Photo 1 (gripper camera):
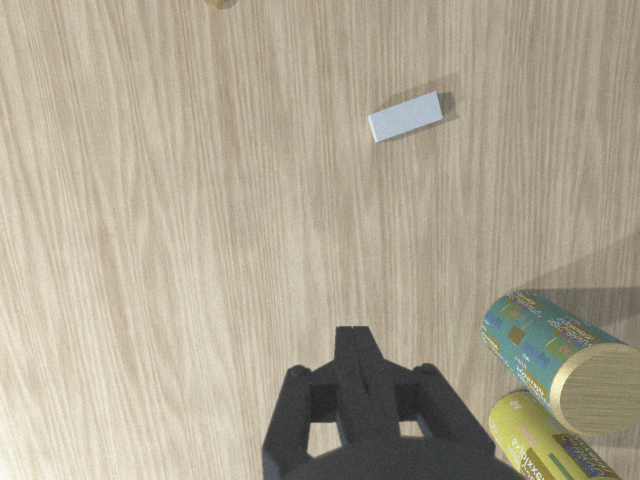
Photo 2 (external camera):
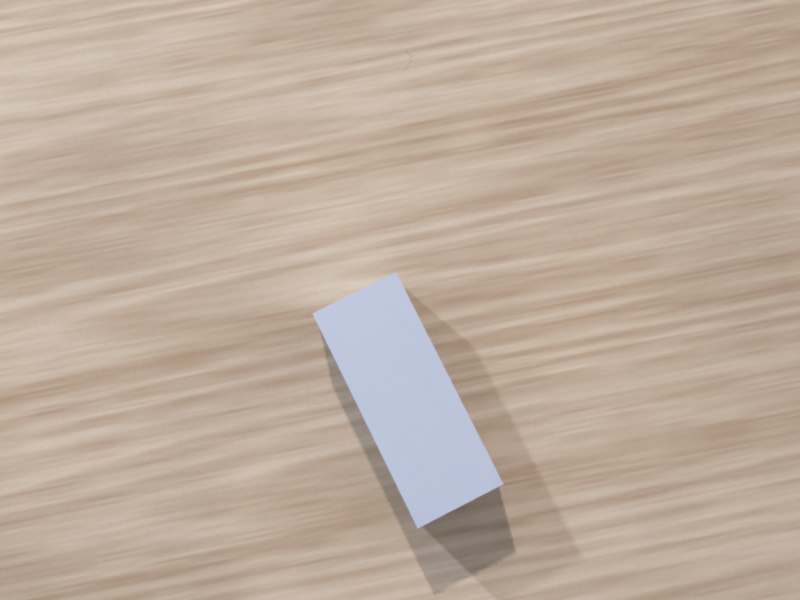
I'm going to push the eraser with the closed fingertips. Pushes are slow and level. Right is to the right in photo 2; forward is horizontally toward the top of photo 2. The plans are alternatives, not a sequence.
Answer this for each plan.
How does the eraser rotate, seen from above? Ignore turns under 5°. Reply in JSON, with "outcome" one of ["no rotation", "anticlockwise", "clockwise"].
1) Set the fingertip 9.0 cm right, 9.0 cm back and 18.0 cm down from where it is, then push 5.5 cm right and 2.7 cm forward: {"outcome": "anticlockwise"}
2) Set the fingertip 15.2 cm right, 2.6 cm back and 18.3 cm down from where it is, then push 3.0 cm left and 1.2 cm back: {"outcome": "anticlockwise"}
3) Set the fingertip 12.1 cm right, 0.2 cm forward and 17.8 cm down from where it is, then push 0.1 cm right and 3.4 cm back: {"outcome": "no rotation"}
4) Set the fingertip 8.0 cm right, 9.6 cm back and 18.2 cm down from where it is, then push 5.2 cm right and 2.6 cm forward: {"outcome": "anticlockwise"}
